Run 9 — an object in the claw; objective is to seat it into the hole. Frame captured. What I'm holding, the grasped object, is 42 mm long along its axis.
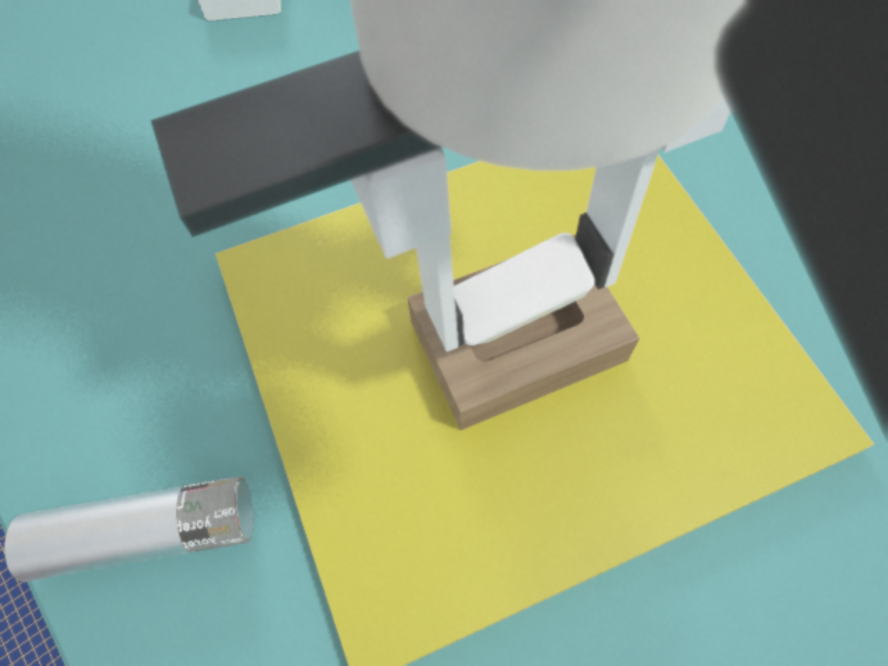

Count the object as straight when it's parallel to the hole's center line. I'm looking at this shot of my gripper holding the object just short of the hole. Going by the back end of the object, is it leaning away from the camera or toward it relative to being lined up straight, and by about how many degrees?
Toward the camera, 28°
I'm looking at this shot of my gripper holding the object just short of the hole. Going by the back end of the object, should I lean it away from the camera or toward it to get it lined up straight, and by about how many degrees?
Away from the camera, 28°
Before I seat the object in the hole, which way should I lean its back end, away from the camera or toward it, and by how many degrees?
Away from the camera, by 28 degrees.
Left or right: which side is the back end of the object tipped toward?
Left
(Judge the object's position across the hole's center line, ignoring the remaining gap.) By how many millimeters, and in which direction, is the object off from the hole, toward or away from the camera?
2 mm away from the camera
